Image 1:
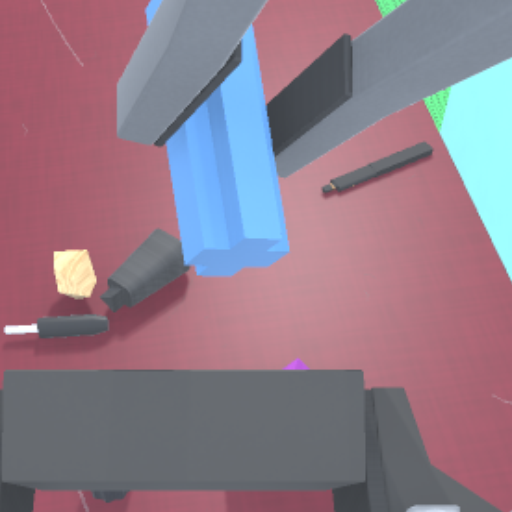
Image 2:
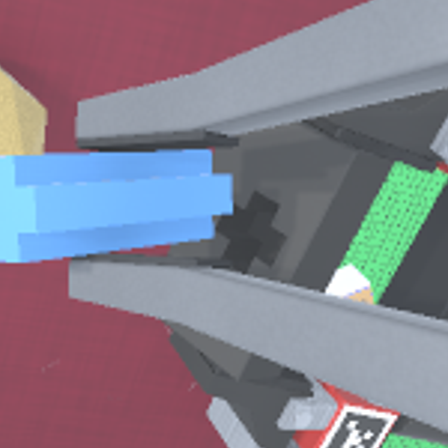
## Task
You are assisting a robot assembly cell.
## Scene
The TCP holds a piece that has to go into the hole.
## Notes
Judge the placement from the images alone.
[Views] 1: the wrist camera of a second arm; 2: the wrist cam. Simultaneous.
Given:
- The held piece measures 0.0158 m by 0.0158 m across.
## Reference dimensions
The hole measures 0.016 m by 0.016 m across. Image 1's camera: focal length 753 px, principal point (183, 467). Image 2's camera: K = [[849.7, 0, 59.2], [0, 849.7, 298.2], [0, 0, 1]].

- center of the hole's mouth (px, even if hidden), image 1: (196, 384)
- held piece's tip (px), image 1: (237, 258)
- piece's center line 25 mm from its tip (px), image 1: (214, 111)
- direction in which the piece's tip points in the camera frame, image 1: [0.15, 0.99, -0.07]
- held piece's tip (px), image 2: (197, 194)
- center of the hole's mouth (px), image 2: (249, 233)
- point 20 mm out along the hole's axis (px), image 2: (187, 228)
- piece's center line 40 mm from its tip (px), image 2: (22, 208)
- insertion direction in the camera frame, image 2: [0.73, 0.00, 0.69]
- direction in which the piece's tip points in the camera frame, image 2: [0.77, -0.13, 0.62]
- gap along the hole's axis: 21 mm
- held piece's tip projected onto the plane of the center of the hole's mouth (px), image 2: (261, 202)
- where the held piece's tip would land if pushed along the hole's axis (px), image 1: (238, 385)

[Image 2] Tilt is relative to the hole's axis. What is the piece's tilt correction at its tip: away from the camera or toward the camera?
The tip needs 3° away from the camera.

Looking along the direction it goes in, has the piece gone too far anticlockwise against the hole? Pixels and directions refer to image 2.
Yes

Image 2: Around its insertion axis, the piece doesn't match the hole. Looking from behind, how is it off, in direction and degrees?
Counter-clockwise by 26°

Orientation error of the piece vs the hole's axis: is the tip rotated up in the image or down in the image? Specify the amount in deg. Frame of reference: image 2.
up, 8°

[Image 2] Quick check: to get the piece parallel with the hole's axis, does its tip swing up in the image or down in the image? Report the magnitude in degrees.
down, 8°

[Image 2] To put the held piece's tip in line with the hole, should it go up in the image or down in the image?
down

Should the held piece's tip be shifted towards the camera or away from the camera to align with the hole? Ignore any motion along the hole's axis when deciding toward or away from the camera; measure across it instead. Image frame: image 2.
away

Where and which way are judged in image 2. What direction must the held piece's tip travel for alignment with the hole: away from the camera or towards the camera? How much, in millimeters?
away, 2 mm

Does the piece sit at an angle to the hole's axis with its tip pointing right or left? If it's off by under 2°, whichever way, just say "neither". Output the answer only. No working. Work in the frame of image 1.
right
